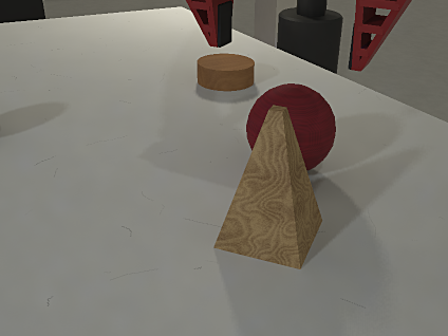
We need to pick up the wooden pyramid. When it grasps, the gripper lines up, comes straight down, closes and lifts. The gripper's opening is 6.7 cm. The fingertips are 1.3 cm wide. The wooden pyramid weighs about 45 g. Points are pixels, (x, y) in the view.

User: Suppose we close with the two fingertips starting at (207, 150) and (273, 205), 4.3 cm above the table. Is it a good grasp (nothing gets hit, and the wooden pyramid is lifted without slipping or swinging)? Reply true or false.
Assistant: false
